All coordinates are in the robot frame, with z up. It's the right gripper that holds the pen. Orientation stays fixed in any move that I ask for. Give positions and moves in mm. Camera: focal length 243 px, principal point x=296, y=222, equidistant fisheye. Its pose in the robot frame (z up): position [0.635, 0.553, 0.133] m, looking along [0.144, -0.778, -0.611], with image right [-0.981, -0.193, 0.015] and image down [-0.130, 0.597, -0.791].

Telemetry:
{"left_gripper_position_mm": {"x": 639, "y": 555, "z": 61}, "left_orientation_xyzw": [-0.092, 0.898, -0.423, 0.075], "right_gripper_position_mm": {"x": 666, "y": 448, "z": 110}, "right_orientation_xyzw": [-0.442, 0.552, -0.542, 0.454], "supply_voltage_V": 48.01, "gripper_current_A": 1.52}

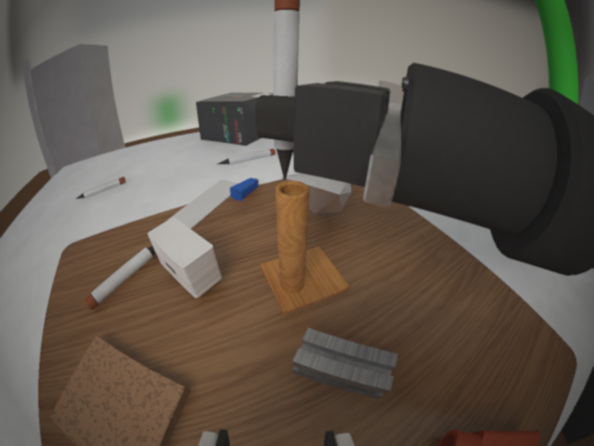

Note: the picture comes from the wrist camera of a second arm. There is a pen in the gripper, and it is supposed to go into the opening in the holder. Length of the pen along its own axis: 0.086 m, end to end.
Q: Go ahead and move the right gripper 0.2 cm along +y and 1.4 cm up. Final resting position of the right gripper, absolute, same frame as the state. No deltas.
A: {"x": 666, "y": 450, "z": 124}
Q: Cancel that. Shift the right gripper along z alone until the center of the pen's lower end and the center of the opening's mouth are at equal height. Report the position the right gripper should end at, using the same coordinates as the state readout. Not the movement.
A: {"x": 666, "y": 448, "z": 108}
